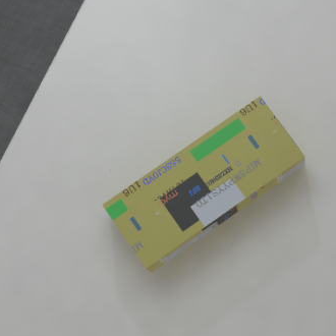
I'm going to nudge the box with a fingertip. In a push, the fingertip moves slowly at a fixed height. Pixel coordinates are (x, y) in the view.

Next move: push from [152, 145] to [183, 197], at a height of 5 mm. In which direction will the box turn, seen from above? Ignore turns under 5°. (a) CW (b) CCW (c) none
b

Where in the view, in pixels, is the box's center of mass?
[206, 184]
